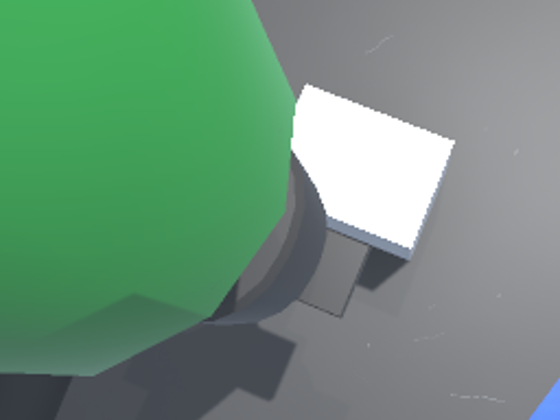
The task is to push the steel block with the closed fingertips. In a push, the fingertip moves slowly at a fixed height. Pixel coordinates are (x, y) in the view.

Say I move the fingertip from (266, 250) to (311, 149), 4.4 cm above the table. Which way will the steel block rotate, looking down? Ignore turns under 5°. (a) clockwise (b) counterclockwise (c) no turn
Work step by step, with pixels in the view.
In the view, it goes mostly up.
The center of mass is at (361, 177). Projected to the push's height, it's at (358, 168).
The push's line passes left of the center of mass.
Pushing up, left of the center of mass, turns it clockwise.
Answer: a
